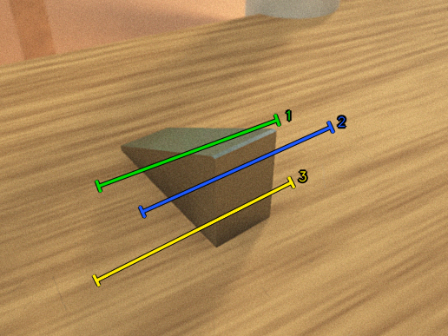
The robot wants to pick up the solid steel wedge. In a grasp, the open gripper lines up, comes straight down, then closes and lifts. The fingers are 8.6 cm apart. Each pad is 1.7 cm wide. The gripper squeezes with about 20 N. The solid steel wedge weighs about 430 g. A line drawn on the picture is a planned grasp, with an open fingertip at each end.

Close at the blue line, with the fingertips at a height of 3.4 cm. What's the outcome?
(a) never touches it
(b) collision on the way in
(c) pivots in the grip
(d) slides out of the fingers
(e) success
e
